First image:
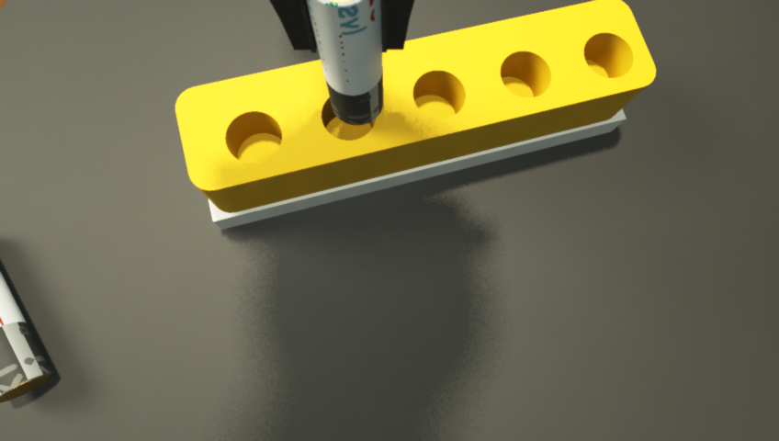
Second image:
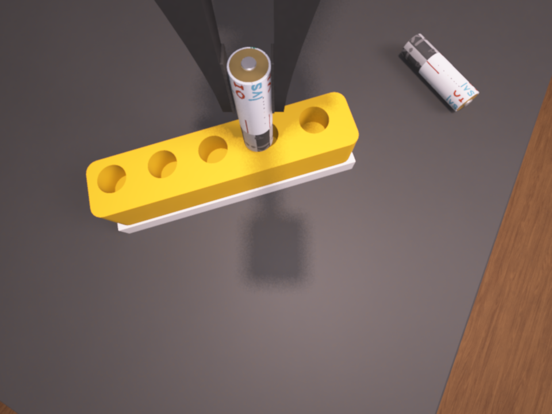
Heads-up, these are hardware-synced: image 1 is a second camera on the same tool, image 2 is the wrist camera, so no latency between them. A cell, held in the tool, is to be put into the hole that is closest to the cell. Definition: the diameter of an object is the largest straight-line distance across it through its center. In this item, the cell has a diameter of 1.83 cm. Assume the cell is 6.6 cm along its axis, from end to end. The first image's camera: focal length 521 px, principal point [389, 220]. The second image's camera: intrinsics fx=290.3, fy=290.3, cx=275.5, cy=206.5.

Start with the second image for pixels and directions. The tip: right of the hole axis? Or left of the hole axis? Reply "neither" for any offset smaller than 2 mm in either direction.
left
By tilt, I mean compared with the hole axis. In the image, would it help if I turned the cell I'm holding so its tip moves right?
Yes
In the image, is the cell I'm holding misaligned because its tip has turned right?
No
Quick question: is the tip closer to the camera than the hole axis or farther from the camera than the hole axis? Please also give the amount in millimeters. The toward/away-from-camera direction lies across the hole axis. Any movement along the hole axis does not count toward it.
closer, 3 mm
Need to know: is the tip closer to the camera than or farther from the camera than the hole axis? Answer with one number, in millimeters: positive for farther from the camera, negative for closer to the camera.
-3
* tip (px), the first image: [357, 101]
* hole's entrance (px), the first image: [348, 115]
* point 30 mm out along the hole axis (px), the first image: [347, 70]
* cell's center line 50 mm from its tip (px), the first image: [346, 12]
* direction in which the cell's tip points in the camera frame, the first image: [0.00, 0.24, 0.97]
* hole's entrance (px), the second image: [263, 134]
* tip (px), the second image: [258, 138]
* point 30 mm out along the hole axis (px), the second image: [257, 108]
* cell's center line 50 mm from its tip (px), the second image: [251, 88]
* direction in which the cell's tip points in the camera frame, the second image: [0.00, 0.24, 0.97]
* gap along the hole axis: 2 mm
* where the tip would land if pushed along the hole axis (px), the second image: [258, 140]
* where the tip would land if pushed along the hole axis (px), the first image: [357, 104]
